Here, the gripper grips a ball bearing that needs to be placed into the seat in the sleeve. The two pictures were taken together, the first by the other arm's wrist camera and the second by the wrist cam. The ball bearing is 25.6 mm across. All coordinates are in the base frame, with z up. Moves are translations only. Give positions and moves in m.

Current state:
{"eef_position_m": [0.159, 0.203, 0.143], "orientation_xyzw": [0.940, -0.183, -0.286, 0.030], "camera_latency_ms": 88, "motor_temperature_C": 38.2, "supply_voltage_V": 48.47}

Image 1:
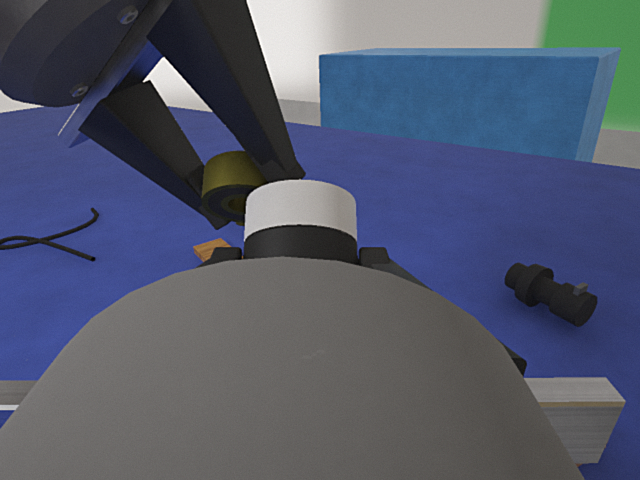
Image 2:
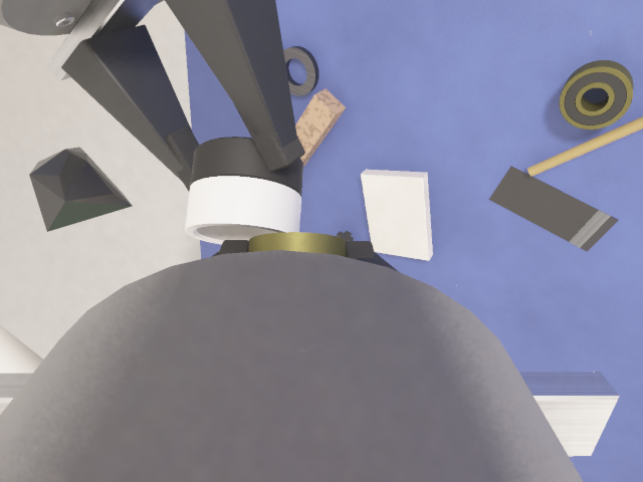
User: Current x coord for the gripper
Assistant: 0.159 m
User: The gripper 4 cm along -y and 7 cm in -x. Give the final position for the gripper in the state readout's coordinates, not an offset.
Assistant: [0.089, 0.163, 0.143]
